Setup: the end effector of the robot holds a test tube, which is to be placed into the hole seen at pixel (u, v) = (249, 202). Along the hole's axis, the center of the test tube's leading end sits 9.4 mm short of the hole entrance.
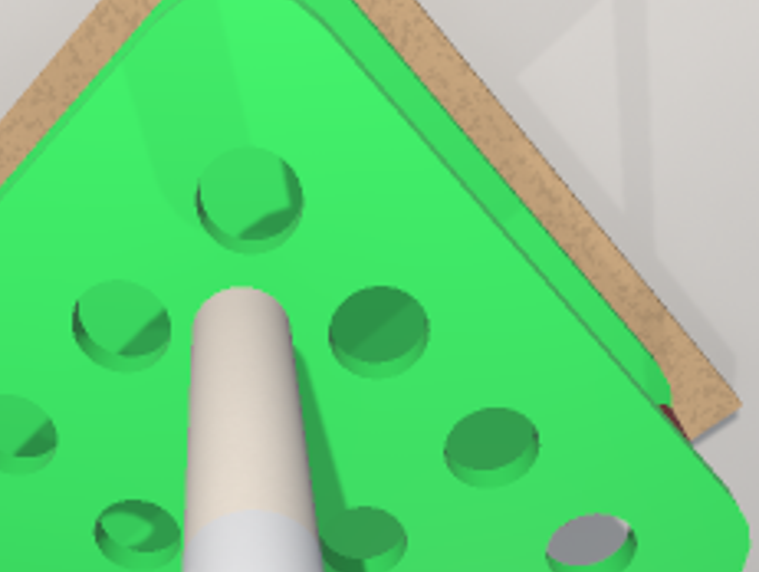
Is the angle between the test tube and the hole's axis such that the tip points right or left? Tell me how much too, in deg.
5° left
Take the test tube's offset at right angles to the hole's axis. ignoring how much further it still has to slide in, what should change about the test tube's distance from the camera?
make it closer
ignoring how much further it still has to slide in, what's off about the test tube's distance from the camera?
it's too far
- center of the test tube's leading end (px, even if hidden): (241,330)
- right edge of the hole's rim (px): (302,211)
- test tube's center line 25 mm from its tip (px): (246,427)
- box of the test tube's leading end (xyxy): [197, 289, 285, 370]
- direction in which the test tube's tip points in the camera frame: [-0.04, -0.59, 0.81]
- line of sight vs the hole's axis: 19°
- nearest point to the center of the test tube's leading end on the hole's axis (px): (245,227)
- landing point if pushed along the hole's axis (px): (245,301)
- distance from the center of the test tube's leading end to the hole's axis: 14 mm
